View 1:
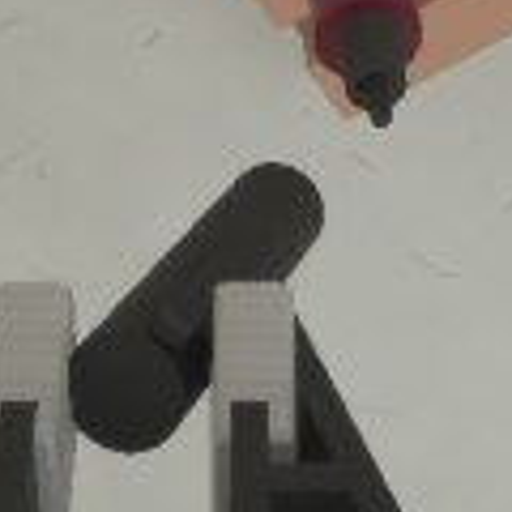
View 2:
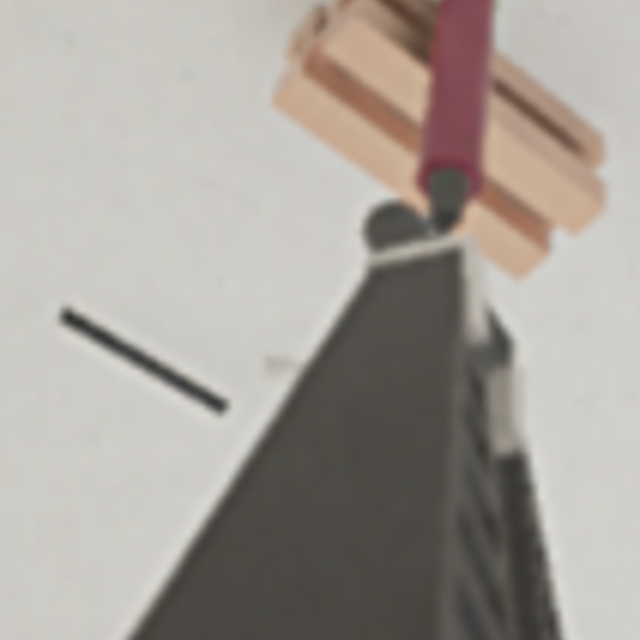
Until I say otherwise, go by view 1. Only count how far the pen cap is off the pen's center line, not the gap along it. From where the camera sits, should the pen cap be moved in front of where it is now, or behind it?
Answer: in front
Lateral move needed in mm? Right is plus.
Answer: 12.5 mm
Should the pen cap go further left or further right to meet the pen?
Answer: right
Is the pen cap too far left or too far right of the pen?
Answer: left
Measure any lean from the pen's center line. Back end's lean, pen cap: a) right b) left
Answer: b
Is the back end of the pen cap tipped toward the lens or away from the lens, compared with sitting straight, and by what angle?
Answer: Toward the lens, 23.1°
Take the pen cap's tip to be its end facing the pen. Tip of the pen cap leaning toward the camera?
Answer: No
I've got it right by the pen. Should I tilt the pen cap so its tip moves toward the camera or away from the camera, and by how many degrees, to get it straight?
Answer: Tip toward the camera, 23.1°
